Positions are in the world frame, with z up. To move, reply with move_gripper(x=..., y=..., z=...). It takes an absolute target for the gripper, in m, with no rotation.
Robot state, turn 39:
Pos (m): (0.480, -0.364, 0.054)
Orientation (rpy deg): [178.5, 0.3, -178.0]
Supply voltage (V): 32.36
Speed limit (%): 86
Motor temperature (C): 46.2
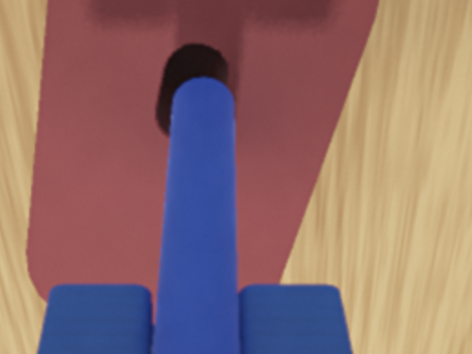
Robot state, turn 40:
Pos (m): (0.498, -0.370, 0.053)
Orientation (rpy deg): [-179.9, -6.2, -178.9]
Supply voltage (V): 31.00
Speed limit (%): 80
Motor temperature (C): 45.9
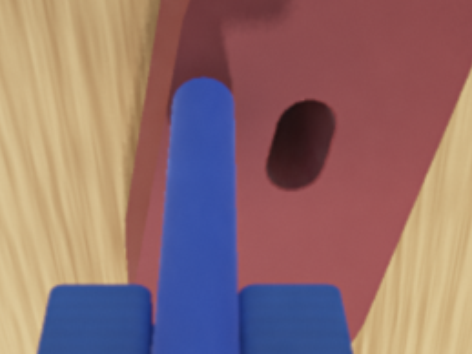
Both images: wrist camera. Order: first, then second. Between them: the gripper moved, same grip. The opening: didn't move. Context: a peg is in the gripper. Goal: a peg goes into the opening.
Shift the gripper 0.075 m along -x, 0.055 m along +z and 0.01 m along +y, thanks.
move_gripper(x=0.423, y=-0.360, z=0.108)

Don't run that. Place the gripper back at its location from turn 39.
move_gripper(x=0.480, y=-0.364, z=0.054)

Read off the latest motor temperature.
45.9 C
